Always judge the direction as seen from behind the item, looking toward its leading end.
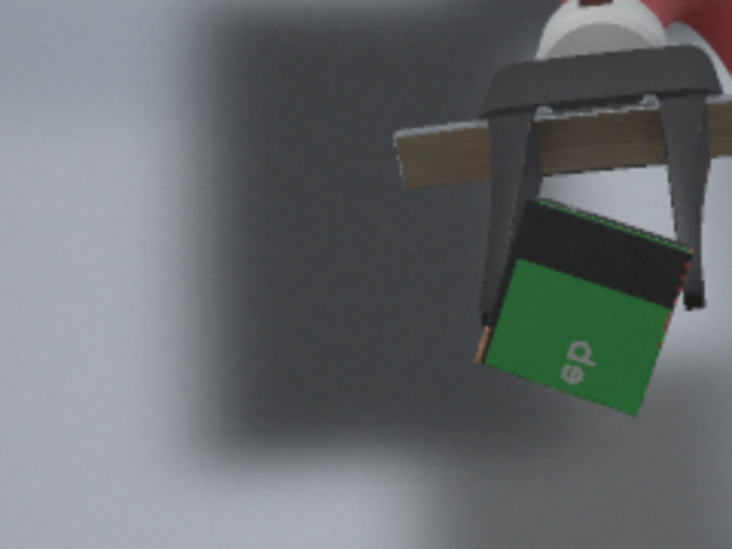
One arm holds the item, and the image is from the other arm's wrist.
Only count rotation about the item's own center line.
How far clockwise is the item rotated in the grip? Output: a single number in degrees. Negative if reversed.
-24
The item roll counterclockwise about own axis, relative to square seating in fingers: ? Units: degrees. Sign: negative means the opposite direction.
+24
